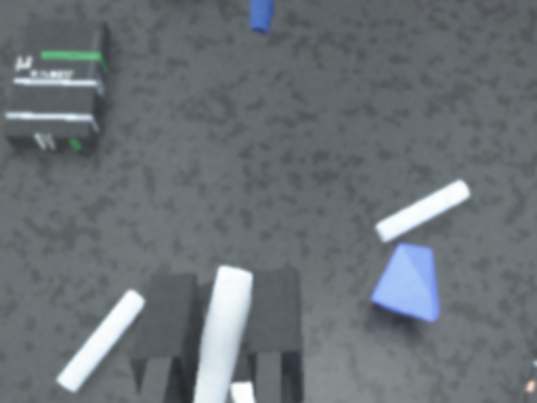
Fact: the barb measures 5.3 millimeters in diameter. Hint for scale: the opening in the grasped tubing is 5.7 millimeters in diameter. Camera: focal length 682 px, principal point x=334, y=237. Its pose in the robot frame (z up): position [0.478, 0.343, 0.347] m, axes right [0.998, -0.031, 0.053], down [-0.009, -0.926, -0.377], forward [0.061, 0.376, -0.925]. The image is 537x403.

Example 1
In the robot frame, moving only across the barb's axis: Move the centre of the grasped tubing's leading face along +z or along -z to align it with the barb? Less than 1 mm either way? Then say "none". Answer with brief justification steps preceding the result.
Move right ≈ -1.3 mm, along [0.99, -0.08, -0.11]
Move farther from the camera ≈ -6.4 mm, along [-0.07, 0.40, -0.91]
z: -1.3 × -0.11 + -6.4 × -0.91 = 6.0 mm
Final answer: +z

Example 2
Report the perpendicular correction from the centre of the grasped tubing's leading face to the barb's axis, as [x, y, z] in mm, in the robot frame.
[-0.8, -2.4, 6.0]

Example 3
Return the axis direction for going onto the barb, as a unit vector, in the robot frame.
[0.12, 0.91, 0.39]

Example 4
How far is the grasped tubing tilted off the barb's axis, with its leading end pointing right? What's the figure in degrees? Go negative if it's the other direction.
9

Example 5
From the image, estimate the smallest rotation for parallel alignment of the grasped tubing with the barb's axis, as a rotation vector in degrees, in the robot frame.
[0, -4, 8]

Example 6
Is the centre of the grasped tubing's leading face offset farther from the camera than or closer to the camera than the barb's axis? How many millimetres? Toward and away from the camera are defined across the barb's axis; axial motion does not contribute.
Farther, 6.4 mm

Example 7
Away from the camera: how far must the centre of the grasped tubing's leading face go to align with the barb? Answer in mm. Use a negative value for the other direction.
-6.4
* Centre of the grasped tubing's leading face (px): x=239, y=272
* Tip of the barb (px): x=259, y=30
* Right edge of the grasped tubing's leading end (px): x=258, y=277
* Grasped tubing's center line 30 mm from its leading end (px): x=205, y=398
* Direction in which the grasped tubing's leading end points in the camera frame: [0.26, -0.96, 0.00]
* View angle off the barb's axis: 74°
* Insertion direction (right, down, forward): [0.11, -0.99, -0.01]
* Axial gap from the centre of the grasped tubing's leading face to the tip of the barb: 53.4 mm
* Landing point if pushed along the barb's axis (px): x=264, y=39
